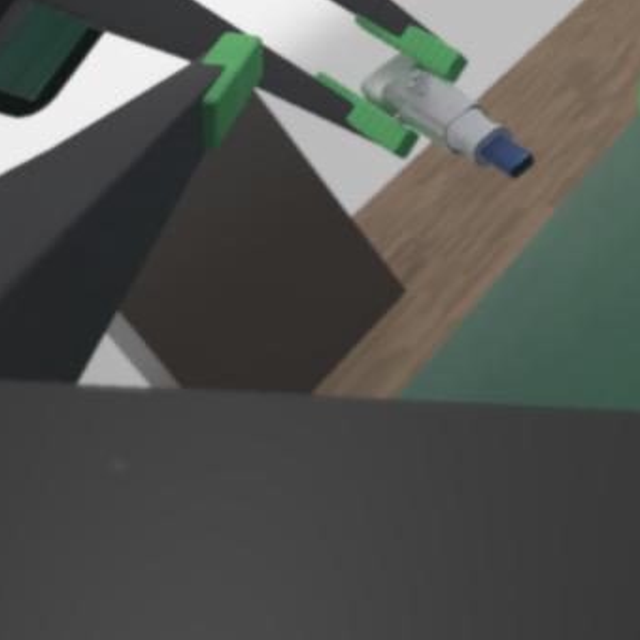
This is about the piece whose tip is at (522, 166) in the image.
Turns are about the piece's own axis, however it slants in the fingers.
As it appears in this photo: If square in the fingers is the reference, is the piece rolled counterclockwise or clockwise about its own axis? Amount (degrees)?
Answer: 22 degrees clockwise
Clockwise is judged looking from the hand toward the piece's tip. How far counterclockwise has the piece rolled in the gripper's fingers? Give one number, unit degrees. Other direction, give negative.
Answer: 22
